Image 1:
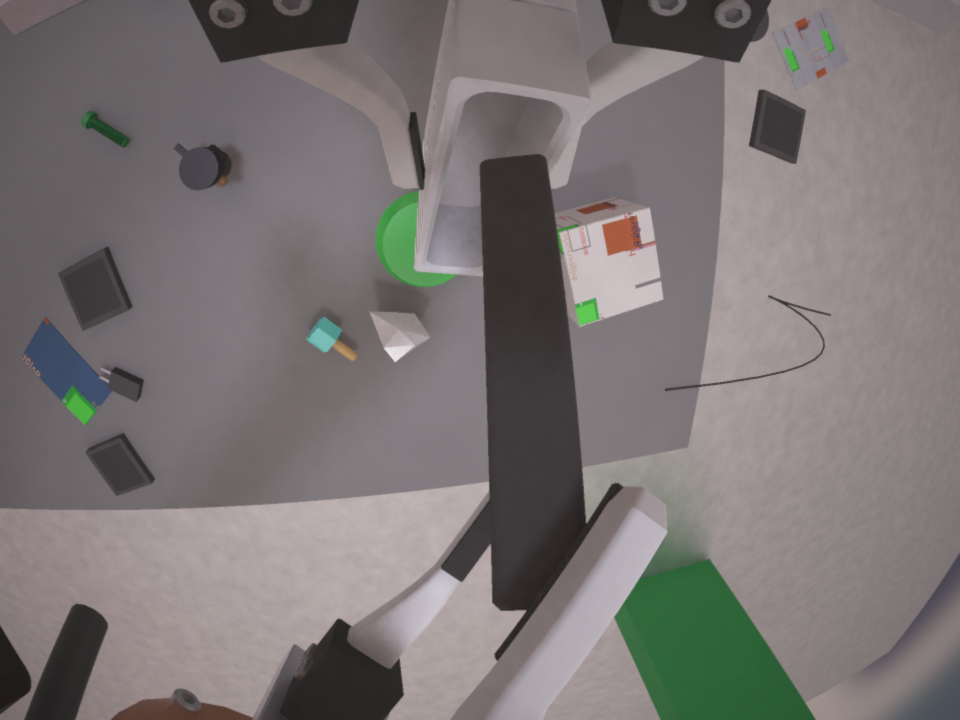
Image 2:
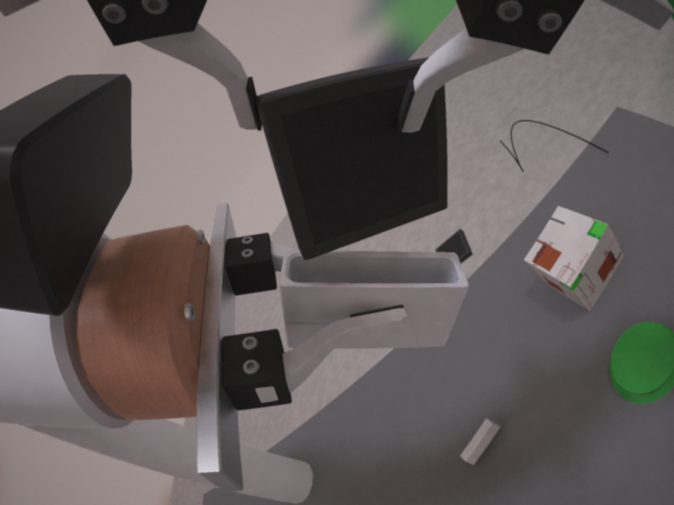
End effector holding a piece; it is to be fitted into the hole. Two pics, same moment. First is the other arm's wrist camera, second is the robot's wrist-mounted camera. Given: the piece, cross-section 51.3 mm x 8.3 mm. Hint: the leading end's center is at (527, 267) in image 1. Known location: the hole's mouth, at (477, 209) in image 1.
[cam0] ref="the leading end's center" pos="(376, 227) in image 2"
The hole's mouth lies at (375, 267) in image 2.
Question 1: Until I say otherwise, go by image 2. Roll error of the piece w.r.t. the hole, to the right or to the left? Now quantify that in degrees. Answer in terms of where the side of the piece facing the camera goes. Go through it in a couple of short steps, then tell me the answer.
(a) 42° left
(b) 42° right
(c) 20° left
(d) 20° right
Across its leading end, its midline runs from (303, 254) to (440, 204)
Matched to the hole, that would run from (300, 238) to (450, 217)
So it's rolled about 20° to the right
Answer: d
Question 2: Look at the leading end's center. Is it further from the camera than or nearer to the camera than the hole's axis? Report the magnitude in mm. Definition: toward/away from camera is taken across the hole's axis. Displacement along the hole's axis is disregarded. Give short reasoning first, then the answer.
Image 2: leading end at (376, 227), hole at (375, 267)
Image 1: leading end at (527, 267), hole at (477, 209)
Let g be the gap along the axis, d the offset away from image 2's camera, and s the offset to the right in image 2
s ≈ -1.4 mm
In image 2 it looks 12.8 mm out along the axis: 0.75 g + 0.66 d + 0.01 s = 12.8
In image 1 it looks 8.3 mm across the axis (right is positive): 0.94 d - 0.35 s = 8.3
Solving: g = 9.8 mm, d = 8.3 mm
Answer: Further, 8.3 mm
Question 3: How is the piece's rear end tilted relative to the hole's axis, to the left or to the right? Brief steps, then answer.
Leading end at (376, 227)
30 mm back along its center line: (364, 141)
If it were straight, that would be at (385, 140)
The difference has a component of 20.9 px to the left
At about 3.59 px/mm, that's 20.9 / 3.59 = 5.8 mm
Its rear end leans asin(5.8 / 30) = 11° that way, so its leading end points to the right
Answer: Left
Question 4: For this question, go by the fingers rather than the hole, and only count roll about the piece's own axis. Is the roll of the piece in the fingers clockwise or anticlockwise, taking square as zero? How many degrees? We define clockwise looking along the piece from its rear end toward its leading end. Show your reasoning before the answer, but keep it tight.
Across its leading end, its midline runs from (303, 254) to (440, 204)
Square in the fingers, that would run from (300, 238) to (450, 217)
So it's rolled about 20° anticlockwise
Answer: Anticlockwise, 20°
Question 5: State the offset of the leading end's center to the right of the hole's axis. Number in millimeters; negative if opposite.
-1.4
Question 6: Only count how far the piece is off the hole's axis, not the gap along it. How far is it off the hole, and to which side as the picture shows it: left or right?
1.4 mm to the left
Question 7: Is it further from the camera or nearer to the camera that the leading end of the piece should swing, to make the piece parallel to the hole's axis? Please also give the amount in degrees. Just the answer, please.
Nearer, 2°
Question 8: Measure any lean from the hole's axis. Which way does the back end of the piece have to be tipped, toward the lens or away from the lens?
Away from the lens
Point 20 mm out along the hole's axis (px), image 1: (475, 323)
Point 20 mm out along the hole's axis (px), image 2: (382, 215)
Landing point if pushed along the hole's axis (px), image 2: (373, 251)
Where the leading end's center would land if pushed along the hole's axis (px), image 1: (526, 214)
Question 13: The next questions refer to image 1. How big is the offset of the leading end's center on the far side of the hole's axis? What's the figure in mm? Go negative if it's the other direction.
+2.0
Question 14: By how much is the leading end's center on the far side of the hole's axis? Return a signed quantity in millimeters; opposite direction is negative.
+2.0
